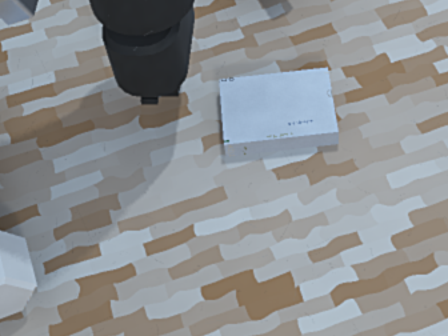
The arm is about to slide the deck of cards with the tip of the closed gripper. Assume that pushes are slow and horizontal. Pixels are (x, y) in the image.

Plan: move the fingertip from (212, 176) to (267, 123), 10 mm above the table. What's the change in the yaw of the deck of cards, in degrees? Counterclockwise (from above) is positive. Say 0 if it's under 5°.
-8
